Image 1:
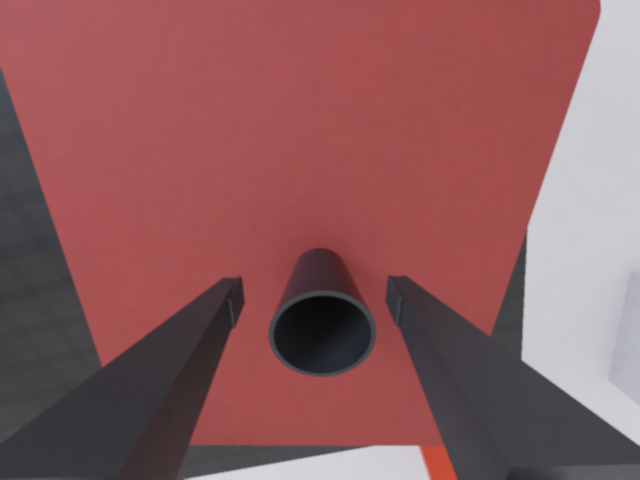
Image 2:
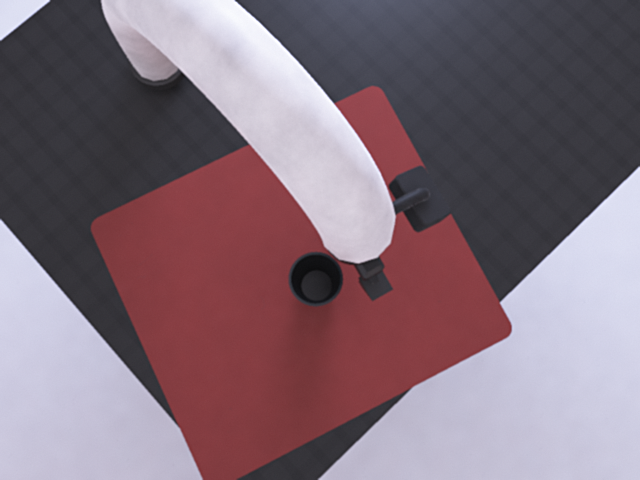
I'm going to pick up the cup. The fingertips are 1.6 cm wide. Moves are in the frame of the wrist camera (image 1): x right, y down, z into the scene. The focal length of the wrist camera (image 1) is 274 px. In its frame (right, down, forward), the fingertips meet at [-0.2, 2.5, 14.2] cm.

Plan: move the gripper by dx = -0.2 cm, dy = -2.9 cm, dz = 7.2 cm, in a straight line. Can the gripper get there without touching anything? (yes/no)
yes
